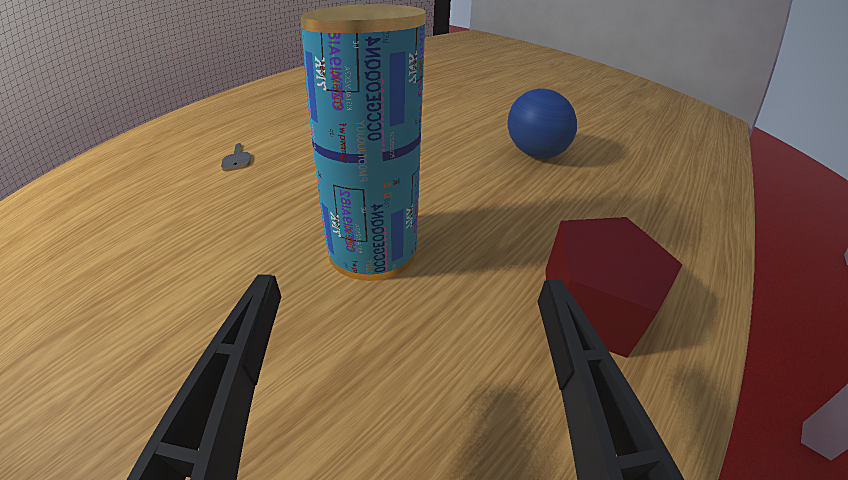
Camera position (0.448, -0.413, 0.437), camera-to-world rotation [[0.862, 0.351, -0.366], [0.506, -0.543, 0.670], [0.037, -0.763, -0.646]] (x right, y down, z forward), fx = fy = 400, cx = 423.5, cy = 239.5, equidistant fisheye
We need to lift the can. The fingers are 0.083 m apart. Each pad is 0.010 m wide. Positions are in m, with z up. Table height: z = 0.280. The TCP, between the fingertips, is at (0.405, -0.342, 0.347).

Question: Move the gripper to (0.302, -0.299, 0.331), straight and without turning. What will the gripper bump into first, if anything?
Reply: The can

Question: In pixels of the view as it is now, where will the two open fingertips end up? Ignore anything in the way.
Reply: (216, 179) and (363, 177)
